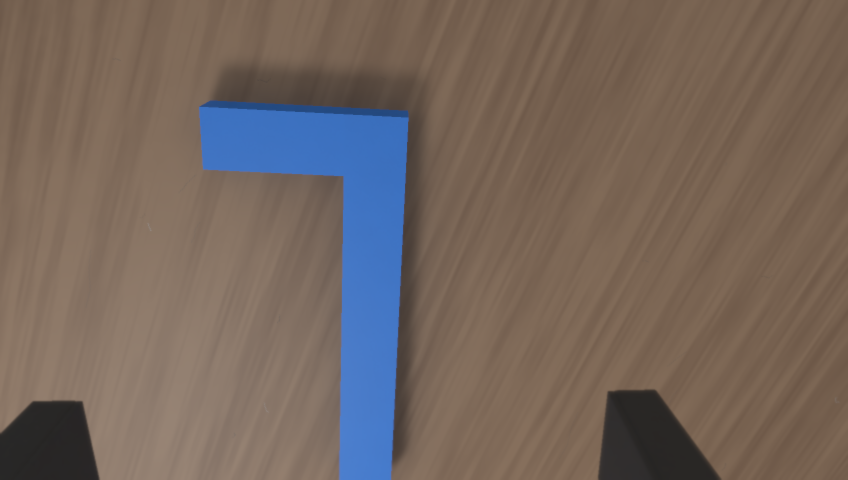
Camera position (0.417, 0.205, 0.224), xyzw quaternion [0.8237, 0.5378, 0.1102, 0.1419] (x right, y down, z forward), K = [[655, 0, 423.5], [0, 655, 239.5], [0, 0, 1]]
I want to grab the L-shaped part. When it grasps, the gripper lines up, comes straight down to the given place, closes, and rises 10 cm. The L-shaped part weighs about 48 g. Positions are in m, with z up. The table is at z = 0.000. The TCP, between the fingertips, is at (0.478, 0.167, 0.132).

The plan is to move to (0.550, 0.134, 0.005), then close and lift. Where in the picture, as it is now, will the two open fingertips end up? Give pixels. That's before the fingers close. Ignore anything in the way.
(269, 402) and (487, 398)

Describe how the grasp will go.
It's held firmly, and lifts cleanly.
